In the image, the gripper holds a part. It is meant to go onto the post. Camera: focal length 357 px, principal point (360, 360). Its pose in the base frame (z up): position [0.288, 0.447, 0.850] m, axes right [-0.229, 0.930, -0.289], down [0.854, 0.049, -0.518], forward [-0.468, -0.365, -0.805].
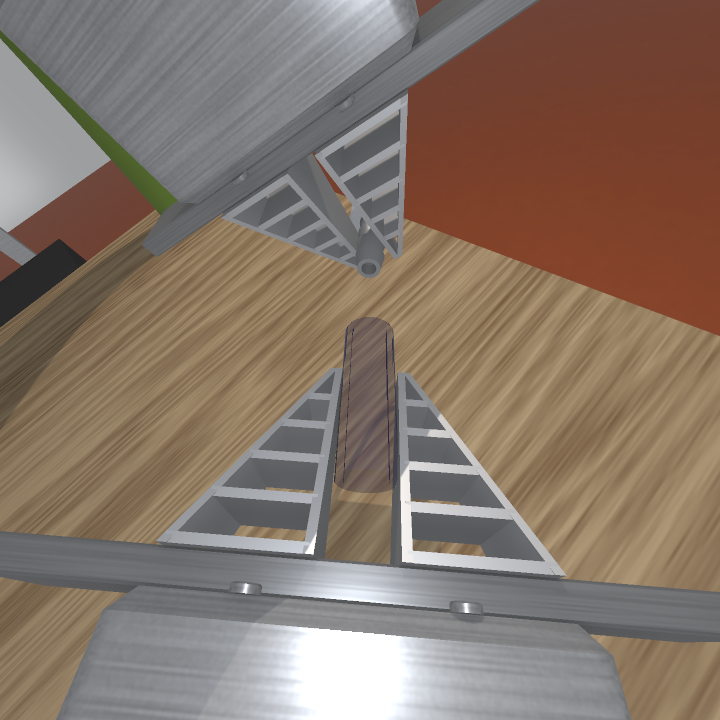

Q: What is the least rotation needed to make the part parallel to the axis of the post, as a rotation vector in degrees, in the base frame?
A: [0, 0, -2]

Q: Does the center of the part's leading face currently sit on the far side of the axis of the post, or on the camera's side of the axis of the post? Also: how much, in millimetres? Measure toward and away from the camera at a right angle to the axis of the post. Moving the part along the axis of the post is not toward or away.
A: far side, 5 mm

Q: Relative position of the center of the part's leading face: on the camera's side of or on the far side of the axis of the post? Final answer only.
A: far side

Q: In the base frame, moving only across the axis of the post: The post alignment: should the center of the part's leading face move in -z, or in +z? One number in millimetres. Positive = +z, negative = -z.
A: 5

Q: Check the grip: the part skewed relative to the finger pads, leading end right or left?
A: left

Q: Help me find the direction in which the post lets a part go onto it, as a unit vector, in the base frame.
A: [-0.97, -0.20, -0.12]

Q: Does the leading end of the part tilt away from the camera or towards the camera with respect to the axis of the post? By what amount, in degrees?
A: away, 1°

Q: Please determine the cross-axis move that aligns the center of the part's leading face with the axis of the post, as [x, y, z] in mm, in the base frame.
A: [-0.6, -0.2, 5.3]
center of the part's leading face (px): (369, 333)
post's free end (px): (368, 268)
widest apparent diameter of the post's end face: 23 px
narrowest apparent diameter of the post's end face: 19 px
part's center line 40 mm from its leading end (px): (366, 468)
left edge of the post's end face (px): (357, 267)
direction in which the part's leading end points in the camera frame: [0.03, -0.78, 0.63]
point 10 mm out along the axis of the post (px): (366, 289)
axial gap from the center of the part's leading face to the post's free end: 23 mm
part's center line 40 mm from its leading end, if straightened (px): (359, 468)
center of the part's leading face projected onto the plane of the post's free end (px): (373, 281)
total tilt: 2°
